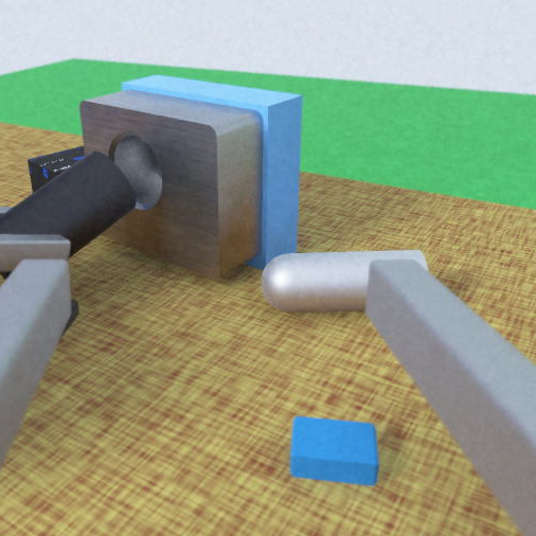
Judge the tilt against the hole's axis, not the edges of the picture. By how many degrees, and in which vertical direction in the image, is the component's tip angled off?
15.7° up
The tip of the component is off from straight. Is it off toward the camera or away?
toward
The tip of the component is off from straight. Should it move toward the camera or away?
away
